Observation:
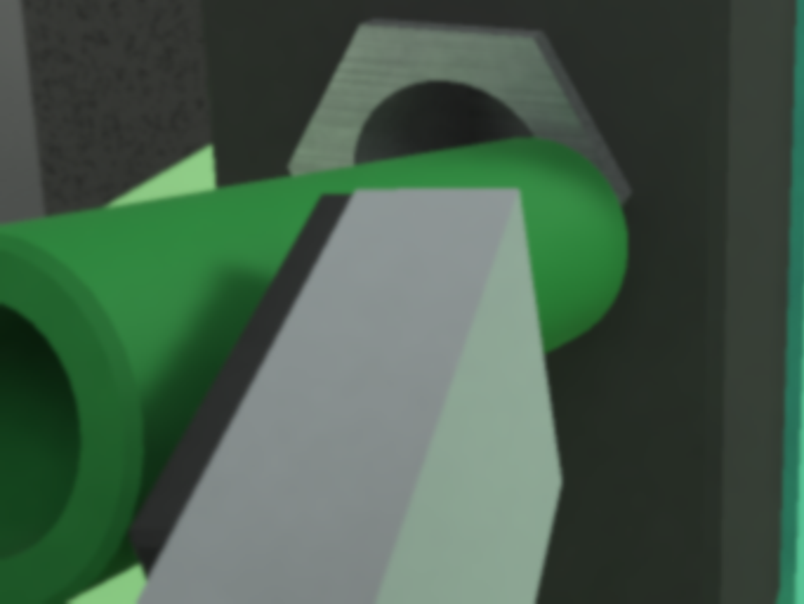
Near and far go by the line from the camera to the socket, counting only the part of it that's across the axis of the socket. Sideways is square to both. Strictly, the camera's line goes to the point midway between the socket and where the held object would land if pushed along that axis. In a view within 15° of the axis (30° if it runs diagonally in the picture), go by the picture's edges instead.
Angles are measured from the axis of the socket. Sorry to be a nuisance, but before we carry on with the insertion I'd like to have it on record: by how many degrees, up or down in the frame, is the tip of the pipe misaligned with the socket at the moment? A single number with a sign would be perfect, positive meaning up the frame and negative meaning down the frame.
-13°

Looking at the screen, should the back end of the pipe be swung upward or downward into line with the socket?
downward

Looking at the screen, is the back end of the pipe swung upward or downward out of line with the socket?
upward

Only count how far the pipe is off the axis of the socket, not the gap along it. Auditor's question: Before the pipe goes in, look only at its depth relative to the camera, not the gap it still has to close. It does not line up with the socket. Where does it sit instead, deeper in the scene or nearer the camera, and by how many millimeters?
Nearer the camera, 5 mm

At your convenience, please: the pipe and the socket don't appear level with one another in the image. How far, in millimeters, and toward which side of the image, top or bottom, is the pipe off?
Toward the bottom, 9 mm

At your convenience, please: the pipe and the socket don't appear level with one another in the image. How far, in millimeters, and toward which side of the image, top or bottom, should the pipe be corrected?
Toward the top, 9 mm
